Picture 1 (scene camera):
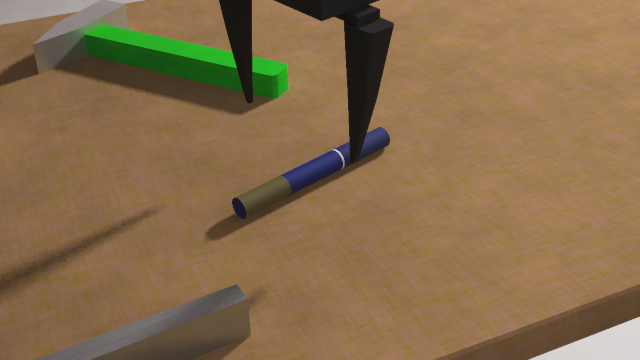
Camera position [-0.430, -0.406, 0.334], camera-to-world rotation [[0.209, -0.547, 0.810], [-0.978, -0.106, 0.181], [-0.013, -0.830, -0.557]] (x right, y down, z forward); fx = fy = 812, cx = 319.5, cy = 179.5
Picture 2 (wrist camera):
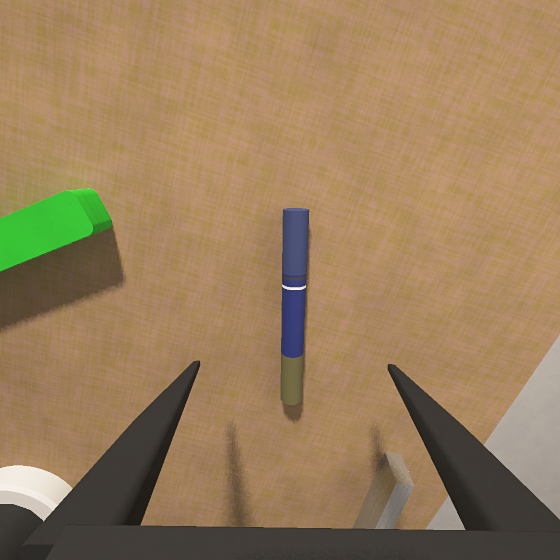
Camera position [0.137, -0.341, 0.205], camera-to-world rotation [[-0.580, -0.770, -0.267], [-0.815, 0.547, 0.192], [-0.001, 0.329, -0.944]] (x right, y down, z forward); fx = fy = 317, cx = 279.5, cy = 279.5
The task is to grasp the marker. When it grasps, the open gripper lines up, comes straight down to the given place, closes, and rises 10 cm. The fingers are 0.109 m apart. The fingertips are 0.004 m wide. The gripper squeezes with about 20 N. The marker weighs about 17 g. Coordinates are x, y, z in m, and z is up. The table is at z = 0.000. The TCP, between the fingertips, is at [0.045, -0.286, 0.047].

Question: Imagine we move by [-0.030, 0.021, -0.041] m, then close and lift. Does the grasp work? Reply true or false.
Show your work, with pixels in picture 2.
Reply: Open fingertips: [217, 373] and [364, 375]
Their height above the table: 0.006 m
Way in: clear.
The fingers overlap it by 0.010 m from their tips.
Width at the pads: 0.015 m
Once gripped, the pads press on it head-on.
Weight: about 17 g
Center of mass: [293, 313], 0.051 m horizontally from the middle of where it's gripped
The pads can hold that.
Answer: true
